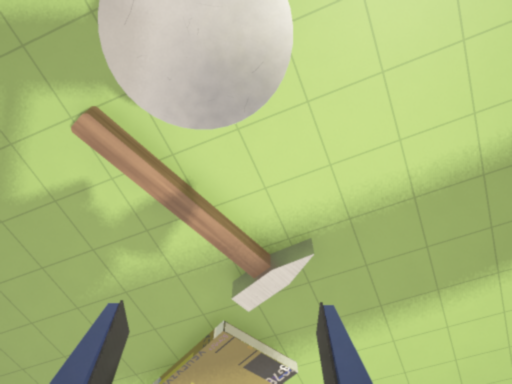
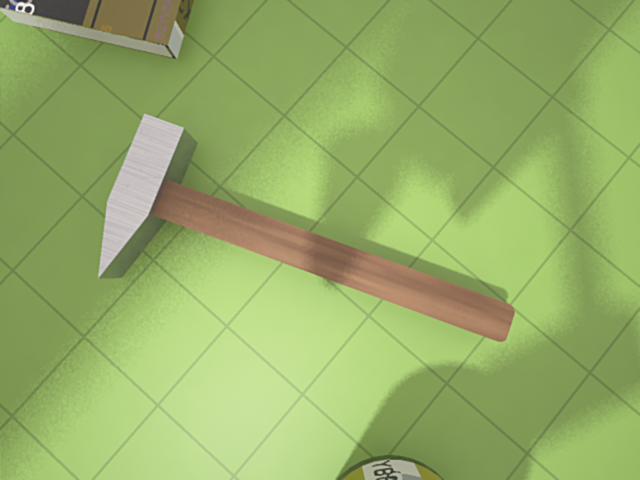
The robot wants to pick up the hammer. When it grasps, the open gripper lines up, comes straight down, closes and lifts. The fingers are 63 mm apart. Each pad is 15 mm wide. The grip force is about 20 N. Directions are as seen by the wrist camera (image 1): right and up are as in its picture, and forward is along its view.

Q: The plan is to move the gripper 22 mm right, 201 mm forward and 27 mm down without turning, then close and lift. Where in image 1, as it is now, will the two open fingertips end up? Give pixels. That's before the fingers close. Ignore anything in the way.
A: [230, 274] and [306, 275]

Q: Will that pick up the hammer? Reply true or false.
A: true
